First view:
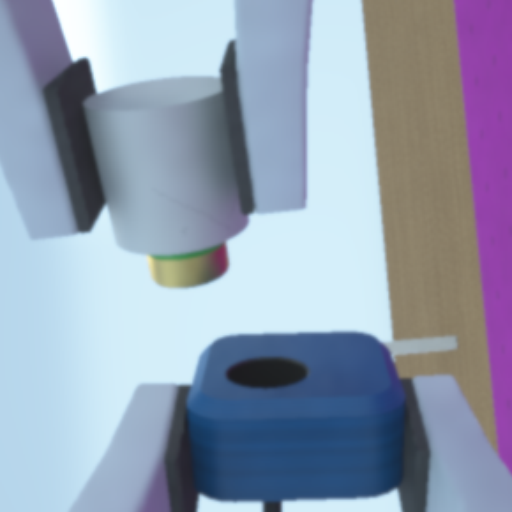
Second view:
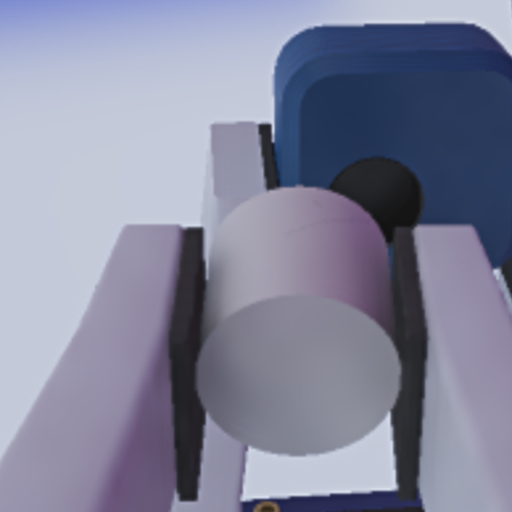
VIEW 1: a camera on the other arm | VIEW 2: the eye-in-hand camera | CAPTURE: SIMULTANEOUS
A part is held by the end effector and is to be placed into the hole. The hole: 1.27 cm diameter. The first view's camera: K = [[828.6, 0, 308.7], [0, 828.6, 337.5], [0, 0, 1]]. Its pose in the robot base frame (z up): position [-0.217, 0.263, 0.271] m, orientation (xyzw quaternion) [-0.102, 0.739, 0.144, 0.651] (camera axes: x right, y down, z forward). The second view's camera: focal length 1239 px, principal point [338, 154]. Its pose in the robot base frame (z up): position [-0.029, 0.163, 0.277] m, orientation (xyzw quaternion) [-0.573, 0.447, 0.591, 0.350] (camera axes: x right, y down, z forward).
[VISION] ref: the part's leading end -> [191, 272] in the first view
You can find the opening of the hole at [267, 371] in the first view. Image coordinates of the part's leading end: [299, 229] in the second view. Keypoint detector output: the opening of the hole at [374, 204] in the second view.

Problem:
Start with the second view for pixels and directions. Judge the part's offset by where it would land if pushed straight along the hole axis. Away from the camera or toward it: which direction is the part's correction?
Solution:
Away from the camera.

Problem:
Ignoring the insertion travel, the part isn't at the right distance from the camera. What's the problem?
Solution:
It's too close to the camera.

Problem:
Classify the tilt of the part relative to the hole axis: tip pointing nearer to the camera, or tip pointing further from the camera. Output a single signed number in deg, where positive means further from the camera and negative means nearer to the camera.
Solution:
-7
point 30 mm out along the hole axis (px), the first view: [260, 181]
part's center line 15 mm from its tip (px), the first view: [173, 179]
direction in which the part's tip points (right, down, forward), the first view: [0.10, 0.87, 0.48]
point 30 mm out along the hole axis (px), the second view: [414, 310]
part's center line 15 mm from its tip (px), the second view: [298, 303]
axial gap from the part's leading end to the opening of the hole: 15.5 mm
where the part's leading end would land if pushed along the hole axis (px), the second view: [288, 180]
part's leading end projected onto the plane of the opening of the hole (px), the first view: [197, 364]
